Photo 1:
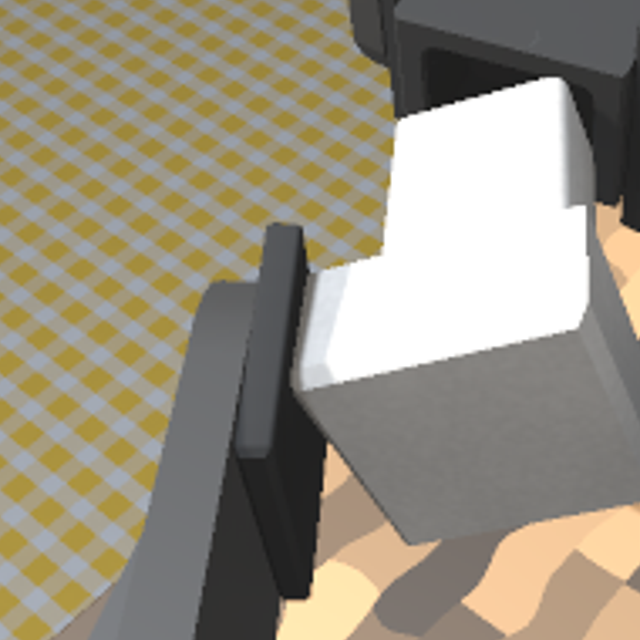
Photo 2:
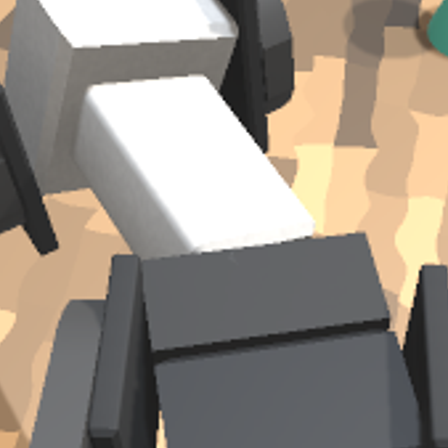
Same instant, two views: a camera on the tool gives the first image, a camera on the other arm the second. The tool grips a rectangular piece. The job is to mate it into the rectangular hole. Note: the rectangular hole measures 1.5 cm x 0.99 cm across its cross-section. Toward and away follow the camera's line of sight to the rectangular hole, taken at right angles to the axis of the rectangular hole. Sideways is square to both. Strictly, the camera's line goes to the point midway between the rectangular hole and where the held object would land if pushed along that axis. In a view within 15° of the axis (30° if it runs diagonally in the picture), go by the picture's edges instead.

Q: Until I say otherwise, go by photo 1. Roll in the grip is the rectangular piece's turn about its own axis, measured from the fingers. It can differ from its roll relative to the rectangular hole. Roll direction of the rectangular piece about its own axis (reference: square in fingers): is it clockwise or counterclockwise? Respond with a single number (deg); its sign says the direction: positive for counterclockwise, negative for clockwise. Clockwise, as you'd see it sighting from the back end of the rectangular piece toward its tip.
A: +21.4
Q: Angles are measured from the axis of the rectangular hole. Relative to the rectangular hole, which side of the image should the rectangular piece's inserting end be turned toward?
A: Right
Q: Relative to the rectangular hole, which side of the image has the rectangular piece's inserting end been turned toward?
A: Left
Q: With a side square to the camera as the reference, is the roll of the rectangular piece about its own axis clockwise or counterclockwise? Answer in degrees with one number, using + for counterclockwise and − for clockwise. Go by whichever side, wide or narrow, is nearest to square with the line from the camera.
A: +21.5
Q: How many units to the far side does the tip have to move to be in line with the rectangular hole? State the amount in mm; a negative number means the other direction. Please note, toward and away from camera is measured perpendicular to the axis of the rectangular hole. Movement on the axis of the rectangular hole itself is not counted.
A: +0.1
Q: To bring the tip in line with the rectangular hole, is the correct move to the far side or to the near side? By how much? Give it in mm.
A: 0.1 mm to the far side
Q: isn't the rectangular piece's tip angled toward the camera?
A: no
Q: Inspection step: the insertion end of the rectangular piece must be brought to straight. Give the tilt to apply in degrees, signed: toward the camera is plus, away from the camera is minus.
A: 12.9°
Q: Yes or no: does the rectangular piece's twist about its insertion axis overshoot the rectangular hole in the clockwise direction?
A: No
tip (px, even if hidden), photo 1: (496, 135)
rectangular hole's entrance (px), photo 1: (507, 116)
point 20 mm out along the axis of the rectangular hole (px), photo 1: (410, 282)
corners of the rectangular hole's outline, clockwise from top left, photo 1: (422, 47), (593, 92), (588, 181), (430, 137)
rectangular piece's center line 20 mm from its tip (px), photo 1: (490, 306)
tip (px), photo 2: (248, 273)
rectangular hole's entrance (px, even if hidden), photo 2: (253, 295)
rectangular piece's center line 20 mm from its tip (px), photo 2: (150, 134)
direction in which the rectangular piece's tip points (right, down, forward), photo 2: [0.53, 0.77, -0.36]
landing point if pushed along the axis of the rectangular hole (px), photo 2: (253, 295)
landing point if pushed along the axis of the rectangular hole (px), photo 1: (507, 115)
